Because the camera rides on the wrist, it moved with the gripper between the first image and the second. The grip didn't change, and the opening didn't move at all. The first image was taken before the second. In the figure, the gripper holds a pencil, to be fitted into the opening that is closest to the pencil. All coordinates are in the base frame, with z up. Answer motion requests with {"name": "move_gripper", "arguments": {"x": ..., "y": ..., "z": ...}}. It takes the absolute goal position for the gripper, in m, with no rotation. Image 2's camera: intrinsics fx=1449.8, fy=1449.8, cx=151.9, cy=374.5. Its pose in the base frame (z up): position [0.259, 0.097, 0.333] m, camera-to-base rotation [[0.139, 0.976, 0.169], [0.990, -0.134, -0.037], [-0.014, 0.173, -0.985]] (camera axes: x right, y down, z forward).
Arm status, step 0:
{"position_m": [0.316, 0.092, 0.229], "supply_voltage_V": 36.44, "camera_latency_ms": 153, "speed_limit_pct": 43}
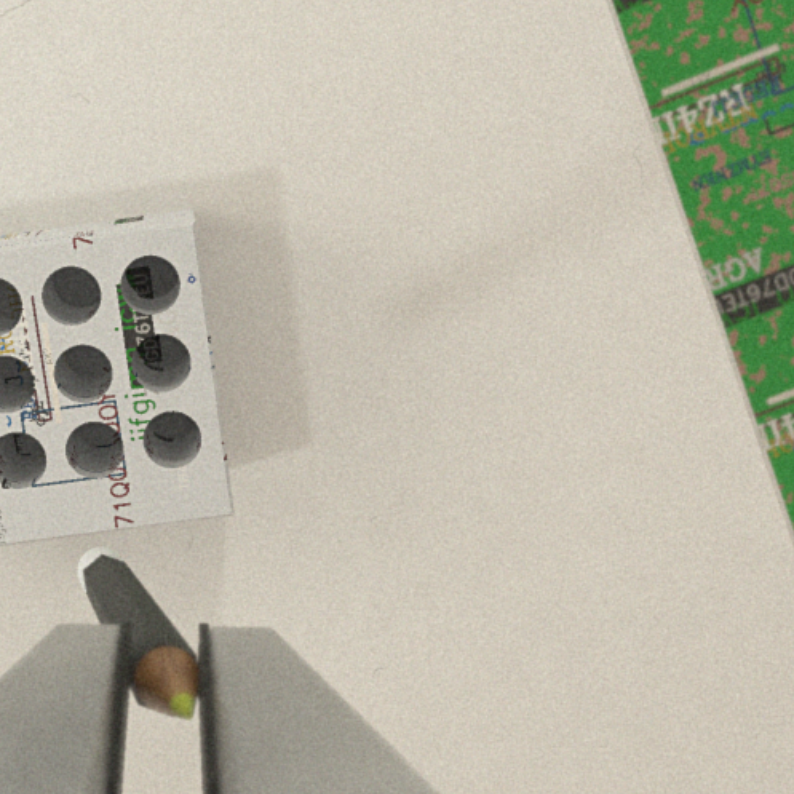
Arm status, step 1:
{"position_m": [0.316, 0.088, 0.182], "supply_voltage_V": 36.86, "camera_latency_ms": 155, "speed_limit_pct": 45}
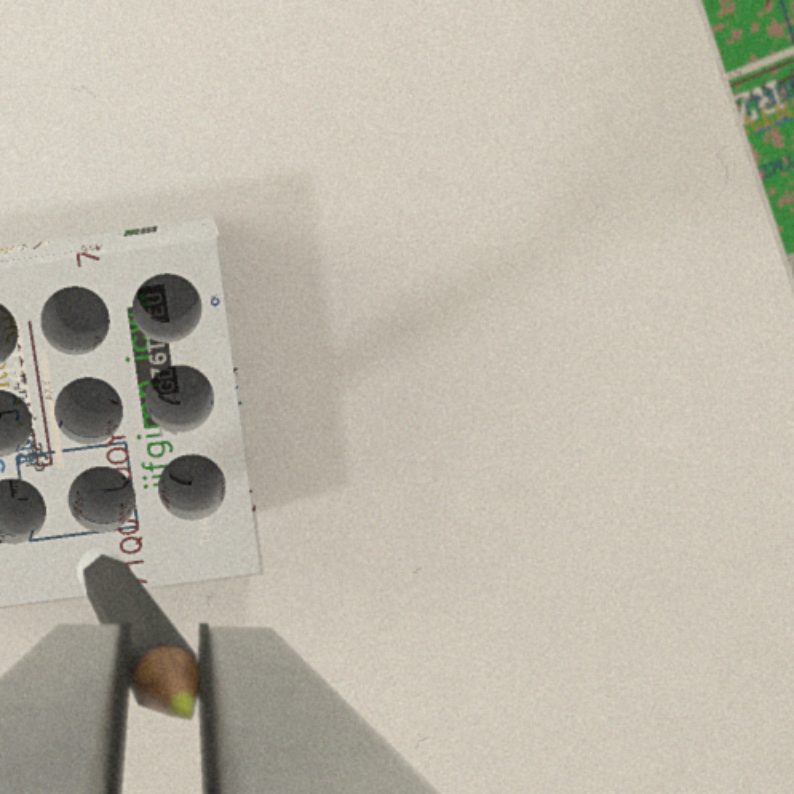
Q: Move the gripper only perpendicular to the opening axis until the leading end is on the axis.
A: {"name": "move_gripper", "arguments": {"x": 0.315, "y": 0.086, "z": 0.182}}

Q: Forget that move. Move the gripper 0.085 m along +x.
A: {"name": "move_gripper", "arguments": {"x": 0.401, "y": 0.088, "z": 0.182}}

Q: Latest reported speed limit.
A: 45%

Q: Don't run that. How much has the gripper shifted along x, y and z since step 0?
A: [0.000, -0.004, -0.047]
